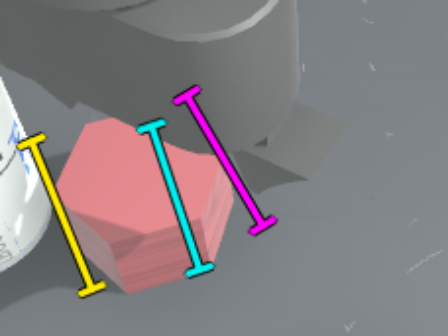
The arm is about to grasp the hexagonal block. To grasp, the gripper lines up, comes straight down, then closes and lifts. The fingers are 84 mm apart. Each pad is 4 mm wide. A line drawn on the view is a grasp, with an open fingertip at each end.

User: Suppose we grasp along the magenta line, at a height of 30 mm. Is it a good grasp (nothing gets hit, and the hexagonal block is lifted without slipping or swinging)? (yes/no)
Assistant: no
